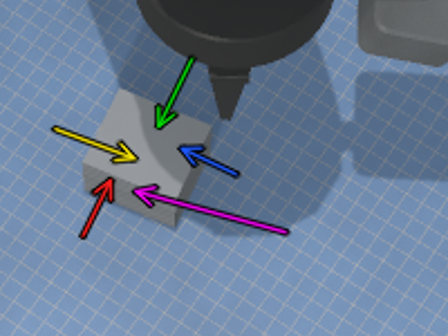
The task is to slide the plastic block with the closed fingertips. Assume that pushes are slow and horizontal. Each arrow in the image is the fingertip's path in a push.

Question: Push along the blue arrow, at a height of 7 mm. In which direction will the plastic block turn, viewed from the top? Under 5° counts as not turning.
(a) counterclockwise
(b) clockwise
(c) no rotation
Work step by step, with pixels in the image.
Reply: The push goes from [236, 174] to [182, 148].
In the image, it goes mostly left.
The center of mass is at [147, 158]. Projected to the push's height, it's at [147, 166].
The push's line passes above the center of mass.
Pushing left, above the center of mass, turns it counterclockwise.
Answer: a
